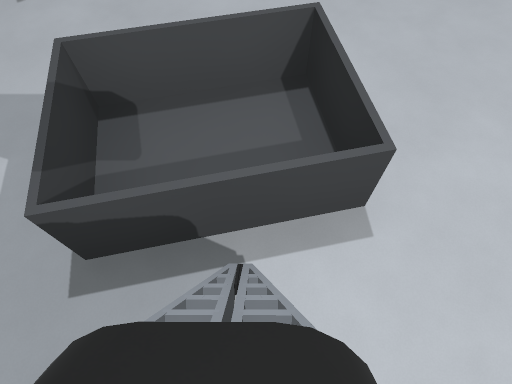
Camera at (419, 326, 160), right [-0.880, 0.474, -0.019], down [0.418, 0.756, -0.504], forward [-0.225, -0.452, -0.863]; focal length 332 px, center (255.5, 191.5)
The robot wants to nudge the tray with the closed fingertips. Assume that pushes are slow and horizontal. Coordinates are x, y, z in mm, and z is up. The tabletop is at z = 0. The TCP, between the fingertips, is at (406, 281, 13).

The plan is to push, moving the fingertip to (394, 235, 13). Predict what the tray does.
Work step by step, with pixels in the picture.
The push goes from (240, 268) to (221, 182).
In the picture, it goes mostly up.
The center of mass is at (211, 131). Projected to the push's height, it's at (212, 136).
The push's line passes through the center of mass.
Pushing up, through the center of mass, slides it with almost no turn.
Answer: It slides along with almost no turn.
